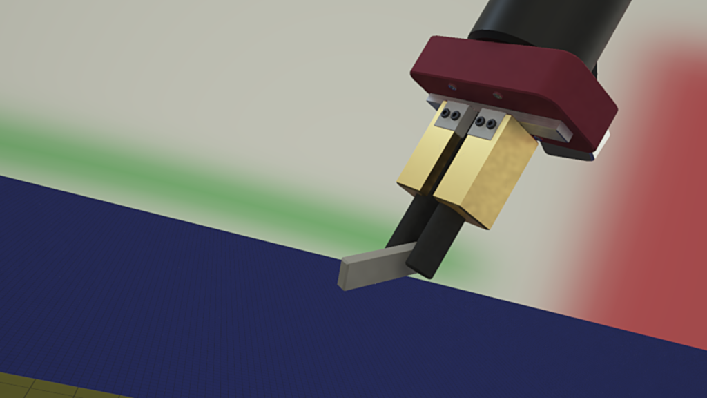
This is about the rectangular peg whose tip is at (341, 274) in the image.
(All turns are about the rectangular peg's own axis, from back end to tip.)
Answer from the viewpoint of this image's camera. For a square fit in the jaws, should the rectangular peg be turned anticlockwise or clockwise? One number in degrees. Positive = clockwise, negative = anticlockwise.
-11
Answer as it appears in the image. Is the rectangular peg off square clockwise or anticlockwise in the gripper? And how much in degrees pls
11 degrees clockwise
